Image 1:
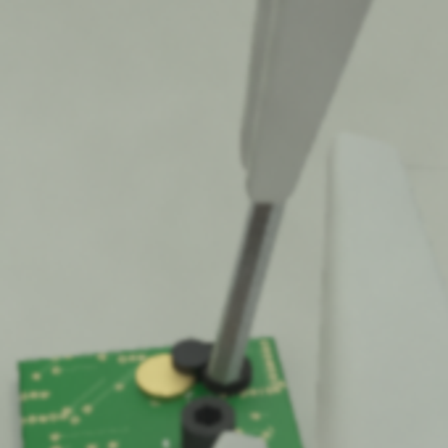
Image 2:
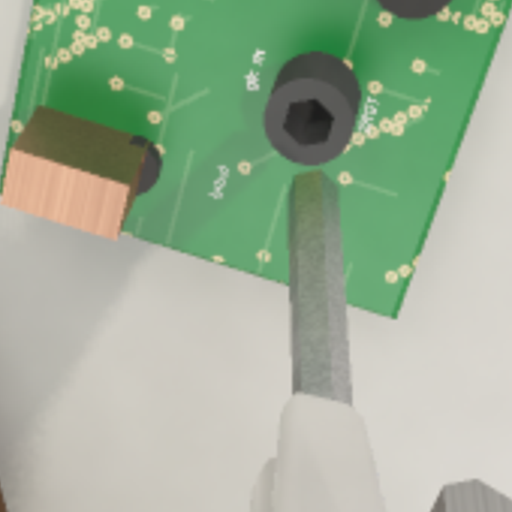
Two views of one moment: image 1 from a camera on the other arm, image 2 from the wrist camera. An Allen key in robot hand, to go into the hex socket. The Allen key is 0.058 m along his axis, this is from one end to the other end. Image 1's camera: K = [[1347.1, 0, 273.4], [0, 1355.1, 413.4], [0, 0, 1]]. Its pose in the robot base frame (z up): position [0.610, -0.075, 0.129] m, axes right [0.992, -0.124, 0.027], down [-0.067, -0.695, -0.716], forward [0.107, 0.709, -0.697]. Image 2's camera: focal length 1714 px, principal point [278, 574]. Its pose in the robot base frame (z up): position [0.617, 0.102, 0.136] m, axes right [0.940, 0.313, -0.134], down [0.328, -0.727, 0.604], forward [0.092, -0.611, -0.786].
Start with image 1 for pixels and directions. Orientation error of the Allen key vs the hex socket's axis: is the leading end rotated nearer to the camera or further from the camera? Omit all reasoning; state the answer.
further
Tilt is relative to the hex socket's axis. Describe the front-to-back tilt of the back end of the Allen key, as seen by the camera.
Leaning toward the camera
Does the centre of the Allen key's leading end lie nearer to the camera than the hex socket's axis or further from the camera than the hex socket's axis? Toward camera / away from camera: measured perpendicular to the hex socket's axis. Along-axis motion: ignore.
nearer
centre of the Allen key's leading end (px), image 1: [222, 373]
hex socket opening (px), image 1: [208, 415]
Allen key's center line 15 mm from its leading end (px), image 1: [246, 282]
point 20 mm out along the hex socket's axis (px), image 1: [206, 292]
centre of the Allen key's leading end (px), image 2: [312, 189]
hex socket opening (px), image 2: [308, 122]
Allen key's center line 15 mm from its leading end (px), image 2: [318, 308]
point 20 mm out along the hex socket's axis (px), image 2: [273, 238]
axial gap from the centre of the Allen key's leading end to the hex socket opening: 8.2 mm
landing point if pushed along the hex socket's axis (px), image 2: [324, 144]
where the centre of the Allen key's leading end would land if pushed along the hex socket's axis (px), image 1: [222, 421]
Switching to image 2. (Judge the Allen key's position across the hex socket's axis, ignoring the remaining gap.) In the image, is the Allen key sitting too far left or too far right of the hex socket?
Right
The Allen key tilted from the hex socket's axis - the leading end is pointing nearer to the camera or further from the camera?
nearer
